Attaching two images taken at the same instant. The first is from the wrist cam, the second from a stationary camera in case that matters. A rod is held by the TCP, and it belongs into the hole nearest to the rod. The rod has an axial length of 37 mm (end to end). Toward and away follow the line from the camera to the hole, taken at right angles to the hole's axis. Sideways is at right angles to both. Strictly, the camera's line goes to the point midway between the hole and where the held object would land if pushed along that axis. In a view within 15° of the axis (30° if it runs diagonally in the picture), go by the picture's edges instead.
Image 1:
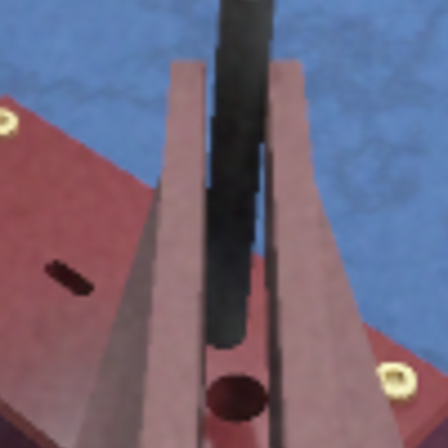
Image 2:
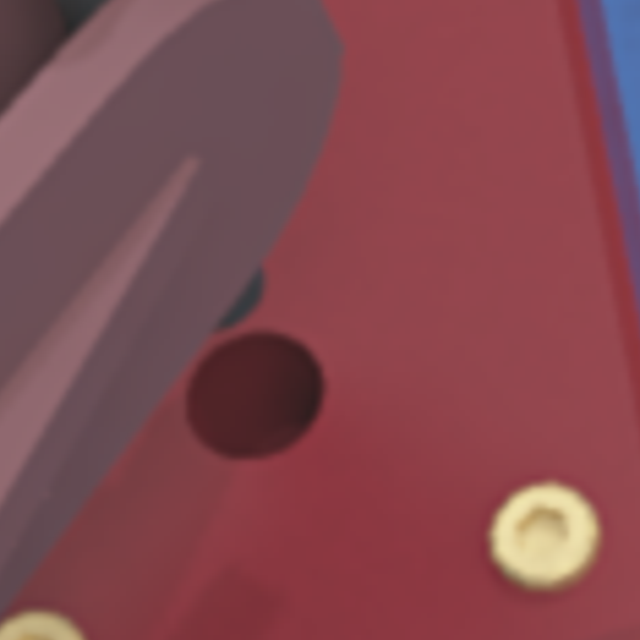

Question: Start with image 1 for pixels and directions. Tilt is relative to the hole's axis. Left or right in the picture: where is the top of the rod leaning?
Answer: Right

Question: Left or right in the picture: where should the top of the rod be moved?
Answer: Left

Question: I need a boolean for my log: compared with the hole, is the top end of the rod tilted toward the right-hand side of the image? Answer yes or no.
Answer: yes

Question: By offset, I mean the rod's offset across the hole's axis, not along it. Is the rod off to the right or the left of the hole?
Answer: It's off to the left.

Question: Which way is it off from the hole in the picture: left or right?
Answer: Left

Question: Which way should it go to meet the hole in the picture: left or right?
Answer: Right

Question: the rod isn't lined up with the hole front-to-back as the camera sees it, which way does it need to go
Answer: forward, toward the camera

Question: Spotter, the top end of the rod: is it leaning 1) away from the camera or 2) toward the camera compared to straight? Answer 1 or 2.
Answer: 1
